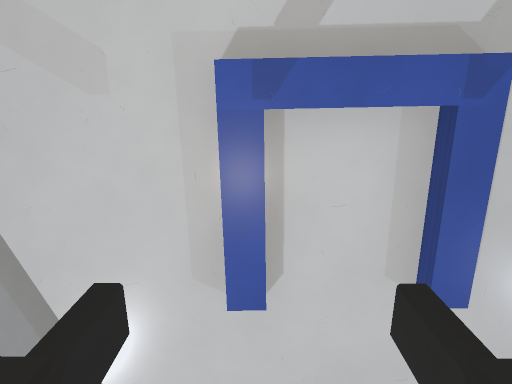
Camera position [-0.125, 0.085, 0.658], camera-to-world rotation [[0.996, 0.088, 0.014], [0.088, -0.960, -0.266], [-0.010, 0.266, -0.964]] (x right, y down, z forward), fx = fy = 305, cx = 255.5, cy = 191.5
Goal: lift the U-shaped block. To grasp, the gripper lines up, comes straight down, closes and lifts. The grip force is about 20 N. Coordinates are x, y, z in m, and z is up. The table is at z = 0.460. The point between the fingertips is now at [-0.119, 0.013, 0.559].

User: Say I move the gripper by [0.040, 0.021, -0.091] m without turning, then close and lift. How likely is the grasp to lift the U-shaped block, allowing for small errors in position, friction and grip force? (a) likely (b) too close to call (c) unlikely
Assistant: c

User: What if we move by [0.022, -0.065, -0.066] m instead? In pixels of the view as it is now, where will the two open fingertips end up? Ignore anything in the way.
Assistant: [207, 331] and [361, 332]

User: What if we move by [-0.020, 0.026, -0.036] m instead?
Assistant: [116, 207] and [327, 207]

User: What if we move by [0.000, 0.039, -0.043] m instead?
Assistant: [163, 180] and [370, 179]

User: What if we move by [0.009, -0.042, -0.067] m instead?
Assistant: [188, 297] and [346, 298]
